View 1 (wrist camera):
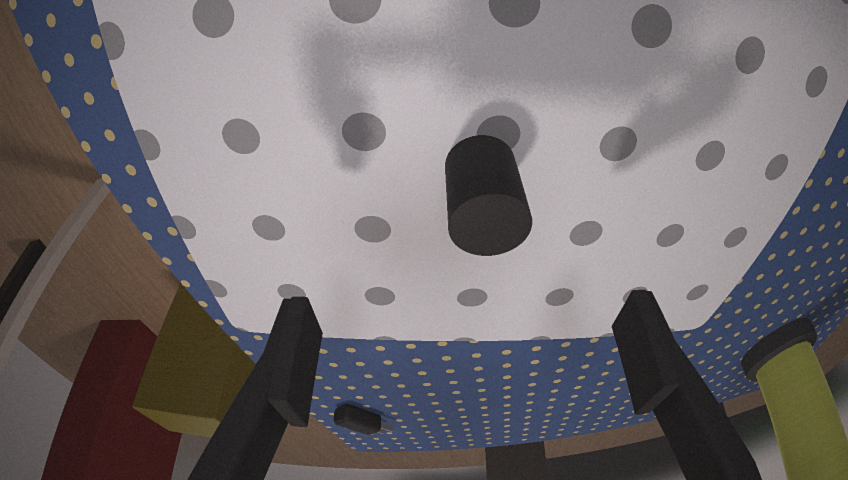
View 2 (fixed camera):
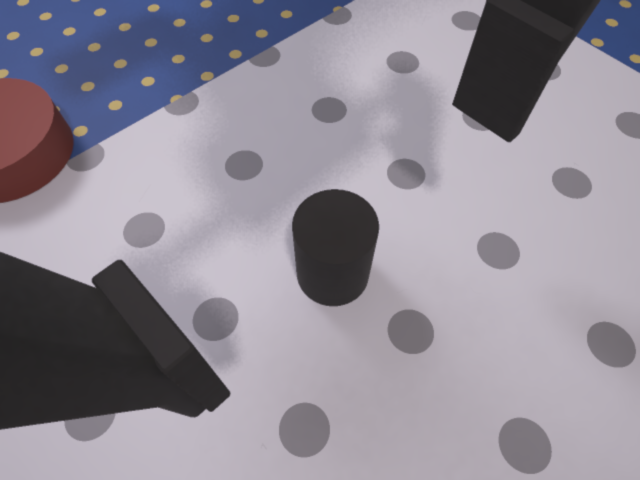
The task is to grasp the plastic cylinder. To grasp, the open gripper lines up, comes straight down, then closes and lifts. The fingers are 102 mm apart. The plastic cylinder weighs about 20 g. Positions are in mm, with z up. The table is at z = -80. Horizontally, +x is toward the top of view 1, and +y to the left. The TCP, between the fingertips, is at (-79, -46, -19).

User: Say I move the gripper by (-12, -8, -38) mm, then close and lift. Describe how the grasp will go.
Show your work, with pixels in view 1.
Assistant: Open fingertips: (356, 255) and (600, 251)
Their height above the table: 23 mm
Way in: clear.
Between the pads: nothing. They close 3 mm to the side of it.
Answer: The fingers miss it, and close on air.

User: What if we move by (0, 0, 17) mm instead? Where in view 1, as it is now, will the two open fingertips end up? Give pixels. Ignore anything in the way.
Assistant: (307, 361) and (634, 352)

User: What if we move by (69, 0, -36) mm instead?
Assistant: (300, 66) and (647, 71)

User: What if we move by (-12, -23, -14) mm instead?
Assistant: (389, 304) and (648, 296)

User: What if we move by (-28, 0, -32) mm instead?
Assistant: (342, 290) and (577, 286)

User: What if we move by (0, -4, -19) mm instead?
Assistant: (337, 271) and (615, 266)

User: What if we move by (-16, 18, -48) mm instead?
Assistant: (303, 243) and (536, 240)

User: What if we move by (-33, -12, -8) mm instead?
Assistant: (365, 345) and (610, 337)

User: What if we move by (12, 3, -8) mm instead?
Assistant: (305, 272) and (619, 267)
